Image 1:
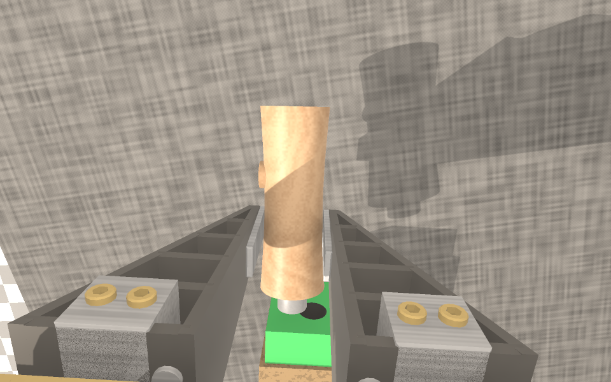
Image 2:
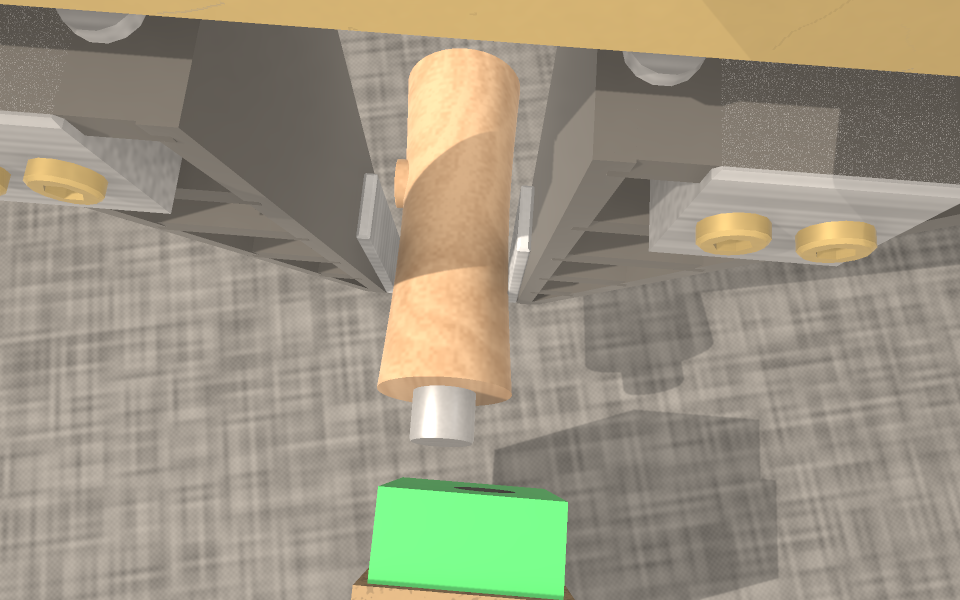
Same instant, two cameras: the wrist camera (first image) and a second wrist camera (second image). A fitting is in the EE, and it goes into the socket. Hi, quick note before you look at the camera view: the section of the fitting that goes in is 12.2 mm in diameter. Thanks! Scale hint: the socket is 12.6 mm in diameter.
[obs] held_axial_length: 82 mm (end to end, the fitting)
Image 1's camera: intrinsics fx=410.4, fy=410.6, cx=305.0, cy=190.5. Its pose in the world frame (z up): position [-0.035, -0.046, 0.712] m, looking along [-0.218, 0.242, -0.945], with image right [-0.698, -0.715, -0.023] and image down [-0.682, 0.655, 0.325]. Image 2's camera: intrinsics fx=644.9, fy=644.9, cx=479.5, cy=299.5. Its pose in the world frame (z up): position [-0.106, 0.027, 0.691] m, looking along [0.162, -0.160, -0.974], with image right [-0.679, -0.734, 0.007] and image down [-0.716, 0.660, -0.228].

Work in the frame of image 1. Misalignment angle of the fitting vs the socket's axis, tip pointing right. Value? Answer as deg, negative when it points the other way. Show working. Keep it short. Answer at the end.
Tip at x=292, y=307
50 mm back along its center line: x=293, y=189
If it were straight, that would be at x=297, y=193
The difference has a component of 4.5 px left
At about 2.61 px/mm, that's 4.5 / 2.61 = 1.7 mm
Its rear end leans asin(1.7 / 50) = 2° that way, so its tip points right
Answer: 2
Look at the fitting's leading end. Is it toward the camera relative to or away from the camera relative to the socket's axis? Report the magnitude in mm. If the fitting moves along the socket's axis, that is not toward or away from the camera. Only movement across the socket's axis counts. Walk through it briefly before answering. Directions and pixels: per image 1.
Image 1: tip at x=292, y=307, socket at x=312, y=310
Image 2: tip at x=441, y=442, socket at x=484, y=489
Let g be the gap along the axis, d the offset away from image 1's camera, and s the offset to the right in image 1
s ≈ -8.9 mm
In image 1 it looks 0.7 mm out along the axis: 0.82 g + 0.58 d + 0.02 s = 0.7
In image 2 it looks 7.9 mm out along the axis: 1.0 g + 0.06 d = 7.9
Solving: g = 8.5 mm, d = -10.6 mm
Answer: Toward, 10.6 mm
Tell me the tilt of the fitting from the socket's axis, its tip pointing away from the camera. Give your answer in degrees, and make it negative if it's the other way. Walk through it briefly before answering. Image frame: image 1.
If it were straight, the fitting would be seen about 55° from end-on
It's seen about 63° from end-on
Its rear end leans 63 - 55 = 8° away from the camera, so its tip points toward the camera
Answer: -8
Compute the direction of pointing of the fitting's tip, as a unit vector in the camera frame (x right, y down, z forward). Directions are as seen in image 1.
[-0.02, 0.98, 0.20]
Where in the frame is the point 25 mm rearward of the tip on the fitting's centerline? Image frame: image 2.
x=449, y=317
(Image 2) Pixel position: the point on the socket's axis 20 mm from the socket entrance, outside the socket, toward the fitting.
x=492, y=390
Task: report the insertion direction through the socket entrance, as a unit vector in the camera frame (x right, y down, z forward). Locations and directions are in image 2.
[-0.08, 0.97, -0.23]
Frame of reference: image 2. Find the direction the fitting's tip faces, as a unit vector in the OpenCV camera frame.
[-0.04, 0.93, -0.35]
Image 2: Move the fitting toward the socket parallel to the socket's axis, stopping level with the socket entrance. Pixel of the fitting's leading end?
x=437, y=489
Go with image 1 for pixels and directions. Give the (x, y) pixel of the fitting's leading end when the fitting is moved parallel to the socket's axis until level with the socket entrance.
x=291, y=324
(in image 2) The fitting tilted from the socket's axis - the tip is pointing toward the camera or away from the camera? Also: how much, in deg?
Toward, 7°
